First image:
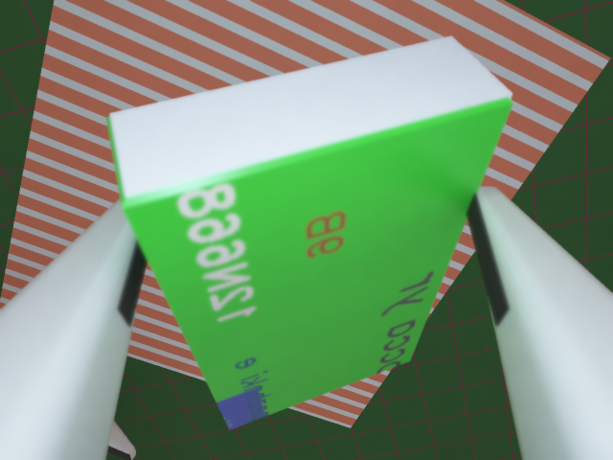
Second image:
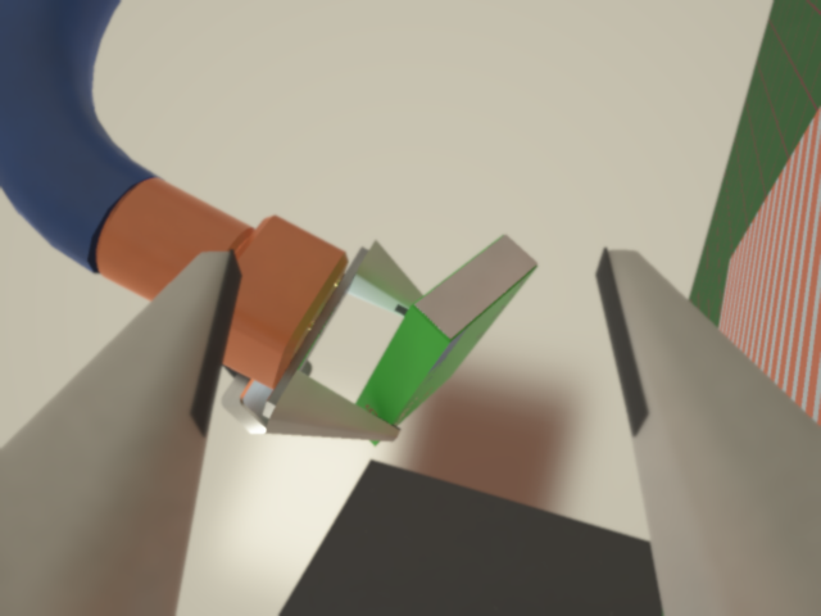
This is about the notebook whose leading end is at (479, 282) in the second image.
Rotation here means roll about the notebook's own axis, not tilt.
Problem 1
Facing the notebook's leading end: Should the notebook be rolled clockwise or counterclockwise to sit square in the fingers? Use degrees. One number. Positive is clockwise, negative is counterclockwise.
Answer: -20.8
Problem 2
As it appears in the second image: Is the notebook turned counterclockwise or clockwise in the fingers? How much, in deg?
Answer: Clockwise, 20.8 degrees
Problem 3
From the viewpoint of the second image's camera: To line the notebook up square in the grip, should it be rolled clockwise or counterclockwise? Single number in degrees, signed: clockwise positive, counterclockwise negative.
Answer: -20.8
